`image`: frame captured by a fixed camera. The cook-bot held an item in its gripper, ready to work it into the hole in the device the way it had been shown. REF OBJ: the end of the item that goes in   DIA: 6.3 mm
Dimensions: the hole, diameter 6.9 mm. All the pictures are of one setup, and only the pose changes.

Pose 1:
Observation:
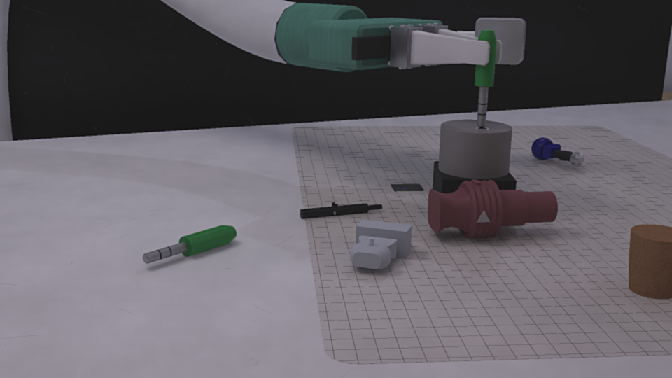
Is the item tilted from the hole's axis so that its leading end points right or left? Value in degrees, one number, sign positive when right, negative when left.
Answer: 0
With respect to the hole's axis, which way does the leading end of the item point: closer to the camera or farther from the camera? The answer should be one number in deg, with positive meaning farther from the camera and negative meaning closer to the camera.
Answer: 0
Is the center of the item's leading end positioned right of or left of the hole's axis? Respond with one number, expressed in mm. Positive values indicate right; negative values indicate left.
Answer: -1.0
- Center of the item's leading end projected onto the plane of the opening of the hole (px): (481, 128)

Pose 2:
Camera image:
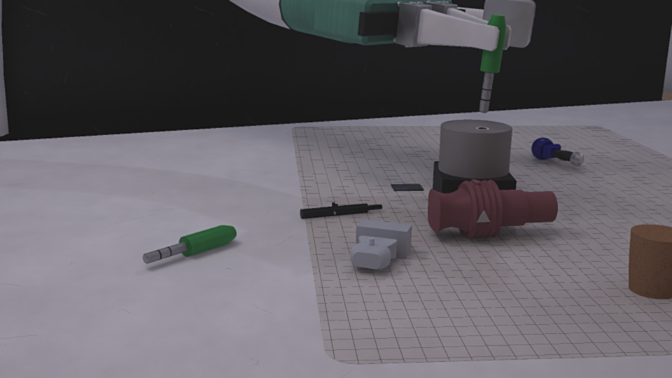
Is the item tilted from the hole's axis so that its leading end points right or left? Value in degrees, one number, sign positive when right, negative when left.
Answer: -5
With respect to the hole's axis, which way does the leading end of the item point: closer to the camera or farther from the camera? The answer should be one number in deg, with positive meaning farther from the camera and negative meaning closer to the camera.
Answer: 3
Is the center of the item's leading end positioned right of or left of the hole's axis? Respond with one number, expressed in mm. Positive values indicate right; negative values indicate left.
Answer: -0.1
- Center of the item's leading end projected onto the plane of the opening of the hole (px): (482, 128)

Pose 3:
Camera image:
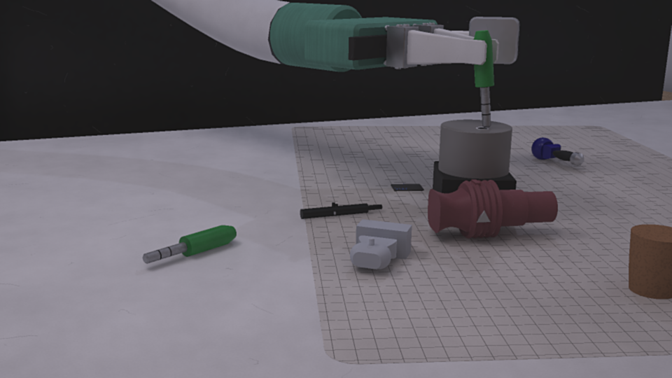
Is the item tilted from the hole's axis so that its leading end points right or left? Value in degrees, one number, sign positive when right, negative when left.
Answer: 7
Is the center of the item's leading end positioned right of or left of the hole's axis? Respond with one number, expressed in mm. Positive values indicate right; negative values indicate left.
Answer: 3.0
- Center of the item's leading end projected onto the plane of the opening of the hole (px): (486, 128)

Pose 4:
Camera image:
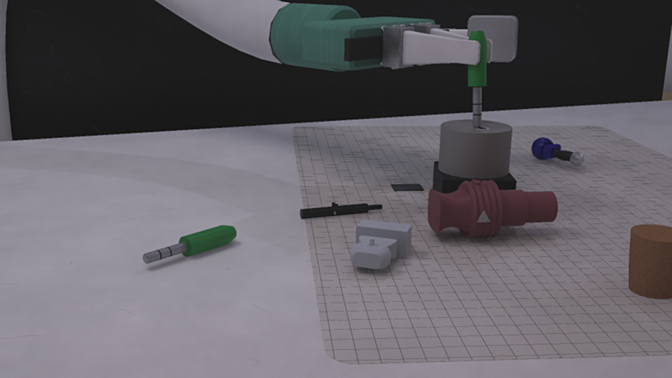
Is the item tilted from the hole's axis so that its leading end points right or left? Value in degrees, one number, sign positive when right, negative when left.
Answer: 4
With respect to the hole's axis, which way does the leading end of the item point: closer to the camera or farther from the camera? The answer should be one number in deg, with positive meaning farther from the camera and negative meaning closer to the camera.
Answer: -5
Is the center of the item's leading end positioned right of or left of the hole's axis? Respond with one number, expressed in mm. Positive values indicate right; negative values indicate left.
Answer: -3.7
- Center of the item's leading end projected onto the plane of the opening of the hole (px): (477, 127)

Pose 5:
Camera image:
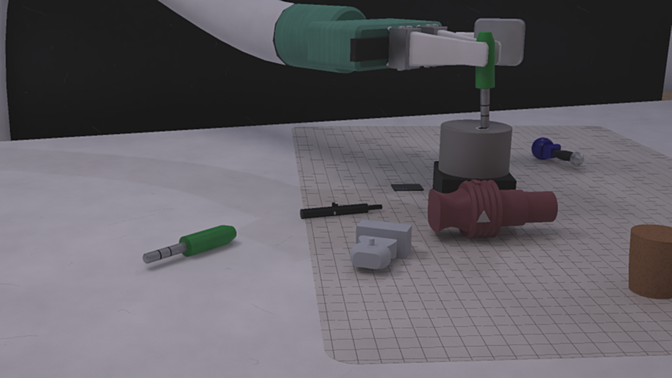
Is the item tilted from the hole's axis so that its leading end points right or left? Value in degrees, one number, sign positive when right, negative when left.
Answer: 4
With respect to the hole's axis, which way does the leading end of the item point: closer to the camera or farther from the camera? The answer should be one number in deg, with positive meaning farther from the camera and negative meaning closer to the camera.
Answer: 3
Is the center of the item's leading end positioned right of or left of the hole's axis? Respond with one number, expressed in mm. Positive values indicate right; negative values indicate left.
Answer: 1.7
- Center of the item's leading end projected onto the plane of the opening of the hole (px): (484, 128)

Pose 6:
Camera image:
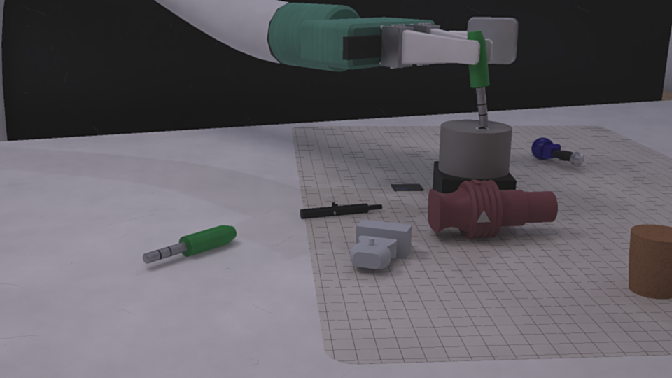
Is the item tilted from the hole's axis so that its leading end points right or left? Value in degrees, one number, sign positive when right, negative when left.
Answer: 9
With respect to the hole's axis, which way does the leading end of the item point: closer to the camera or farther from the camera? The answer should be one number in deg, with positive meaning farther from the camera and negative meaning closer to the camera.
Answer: 0
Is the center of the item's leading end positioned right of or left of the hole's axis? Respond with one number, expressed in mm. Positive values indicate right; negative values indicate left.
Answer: 1.3
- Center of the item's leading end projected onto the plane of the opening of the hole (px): (484, 128)

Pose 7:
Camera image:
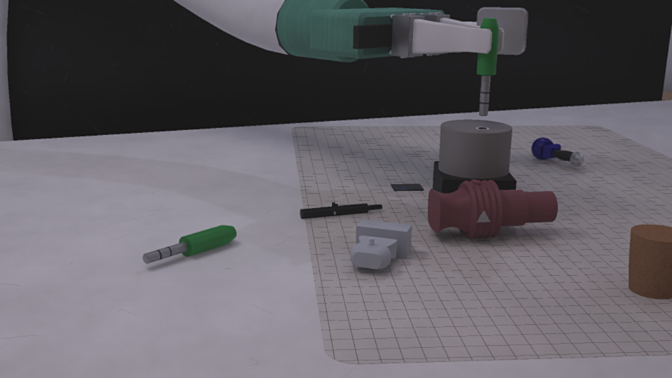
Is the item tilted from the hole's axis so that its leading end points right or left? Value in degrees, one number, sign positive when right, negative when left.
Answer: 0
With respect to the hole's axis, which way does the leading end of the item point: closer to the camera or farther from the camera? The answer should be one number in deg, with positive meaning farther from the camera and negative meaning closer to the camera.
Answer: 0
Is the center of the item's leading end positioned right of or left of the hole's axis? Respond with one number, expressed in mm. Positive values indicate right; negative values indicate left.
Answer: 0.0
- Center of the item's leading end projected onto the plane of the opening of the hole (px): (482, 128)
